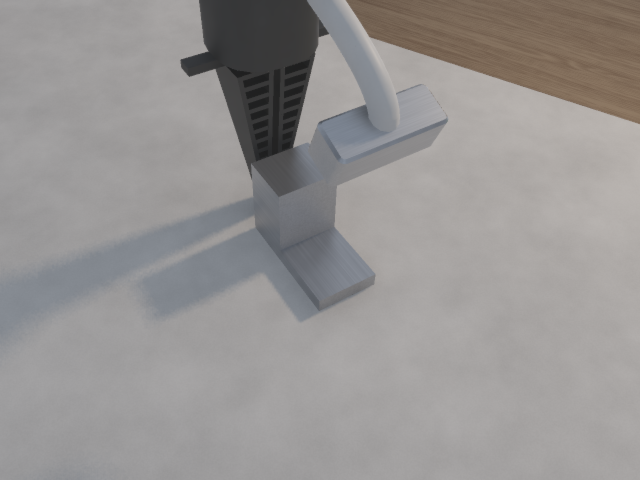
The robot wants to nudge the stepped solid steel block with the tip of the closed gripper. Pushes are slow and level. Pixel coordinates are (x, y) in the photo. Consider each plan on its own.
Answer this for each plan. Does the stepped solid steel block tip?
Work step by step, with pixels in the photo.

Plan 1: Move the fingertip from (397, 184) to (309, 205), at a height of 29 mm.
Center of mass: (300, 214)
The push is 29 mm up, and the edge of the base is 21 mm past the center of mass.
Tipping takes table friction over about 0.7, and most tables have less.
Answer: No

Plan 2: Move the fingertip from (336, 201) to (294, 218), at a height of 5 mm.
Center of mass: (300, 214)
The push is 5 mm up, and the edge of the base is 22 mm past the center of mass.
Tipping takes table friction over about 4.4, and most tables have less.
Answer: No

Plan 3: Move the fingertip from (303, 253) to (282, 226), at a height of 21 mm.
Center of mass: (300, 214)
The push is 21 mm up, and the edge of the base is 26 mm past the center of mass.
Tipping takes table friction over about 1.2, and most tables have less.
Answer: No

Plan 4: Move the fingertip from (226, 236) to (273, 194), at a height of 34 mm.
Center of mass: (300, 214)
The push is 34 mm up, and the edge of the base is 22 mm past the center of mass.
Tipping takes table friction over about 0.6, and most tables have less.
Answer: No

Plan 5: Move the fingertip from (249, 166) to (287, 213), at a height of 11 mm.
Center of mass: (300, 214)
The push is 11 mm up, and the edge of the base is 56 mm past the center of mass.
Tipping takes table friction over about 5.1, and most tables have less.
Answer: No

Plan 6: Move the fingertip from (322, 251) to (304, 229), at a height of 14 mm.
Center of mass: (300, 214)
The push is 14 mm up, and the edge of the base is 25 mm past the center of mass.
Tipping takes table friction over about 1.8, and most tables have less.
Answer: No
